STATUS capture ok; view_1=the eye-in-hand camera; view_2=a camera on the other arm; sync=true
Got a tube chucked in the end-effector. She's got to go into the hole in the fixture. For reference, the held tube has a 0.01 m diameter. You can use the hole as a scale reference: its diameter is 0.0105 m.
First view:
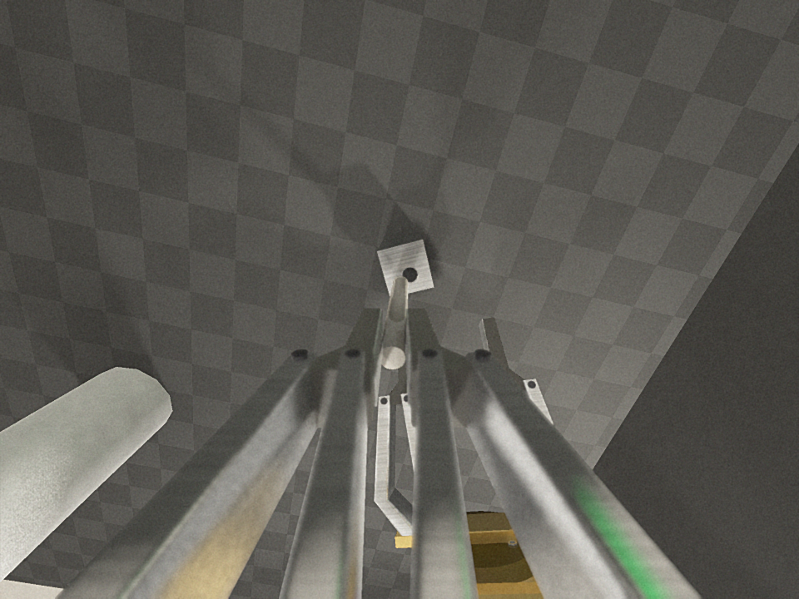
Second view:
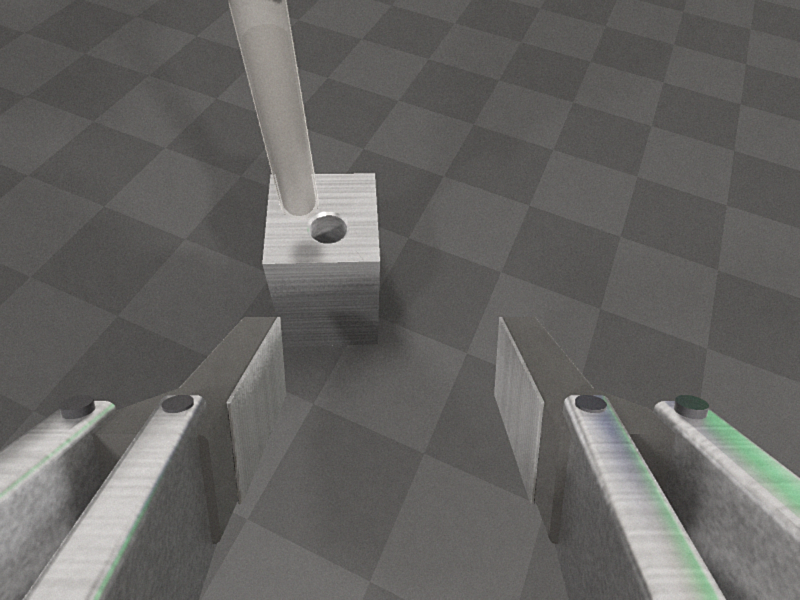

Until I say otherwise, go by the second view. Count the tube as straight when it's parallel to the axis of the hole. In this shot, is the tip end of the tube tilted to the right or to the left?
It's tilted to the right.
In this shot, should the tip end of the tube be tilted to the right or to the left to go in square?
It should be tilted to the left.
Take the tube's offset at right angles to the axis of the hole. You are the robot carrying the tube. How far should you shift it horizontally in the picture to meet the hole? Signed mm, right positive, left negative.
+6.7 mm
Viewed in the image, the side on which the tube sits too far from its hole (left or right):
Left
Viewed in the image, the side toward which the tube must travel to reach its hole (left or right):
Right
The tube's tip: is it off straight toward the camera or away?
Away, by 2°.
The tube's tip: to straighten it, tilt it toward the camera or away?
Toward, by 2°.
